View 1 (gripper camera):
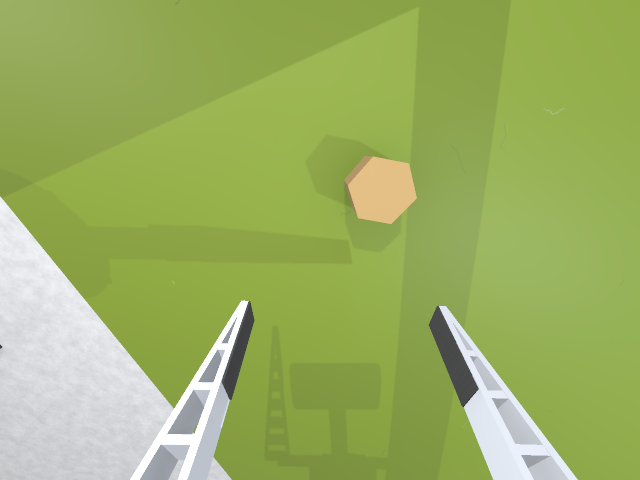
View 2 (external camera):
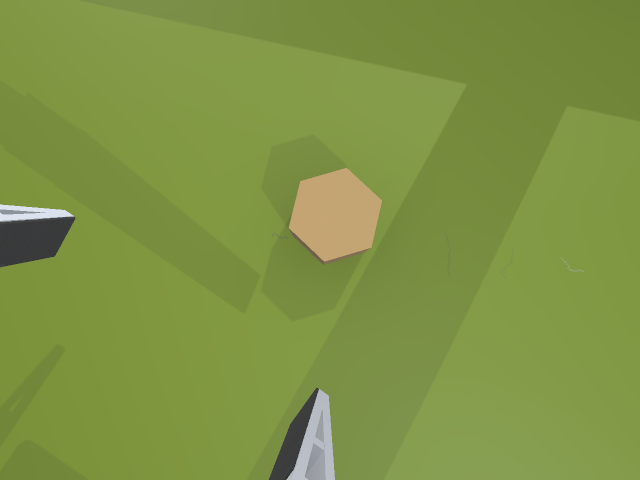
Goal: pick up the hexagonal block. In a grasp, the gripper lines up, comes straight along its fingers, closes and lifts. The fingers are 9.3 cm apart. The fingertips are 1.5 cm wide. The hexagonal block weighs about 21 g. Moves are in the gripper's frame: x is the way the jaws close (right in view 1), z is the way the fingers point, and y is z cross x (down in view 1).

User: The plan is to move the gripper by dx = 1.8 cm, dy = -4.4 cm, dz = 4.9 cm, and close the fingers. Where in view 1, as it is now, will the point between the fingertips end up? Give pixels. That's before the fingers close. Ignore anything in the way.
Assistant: [373, 195]

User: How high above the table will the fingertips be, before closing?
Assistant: 1.3 cm

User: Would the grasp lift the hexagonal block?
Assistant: Yes.

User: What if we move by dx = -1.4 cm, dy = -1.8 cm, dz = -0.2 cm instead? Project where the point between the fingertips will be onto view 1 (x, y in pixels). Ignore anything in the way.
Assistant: [315, 291]

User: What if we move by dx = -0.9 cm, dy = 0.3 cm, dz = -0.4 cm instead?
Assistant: [325, 322]

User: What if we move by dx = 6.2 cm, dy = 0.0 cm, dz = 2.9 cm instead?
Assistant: [441, 277]

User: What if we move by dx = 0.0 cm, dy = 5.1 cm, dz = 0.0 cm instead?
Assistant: [336, 364]
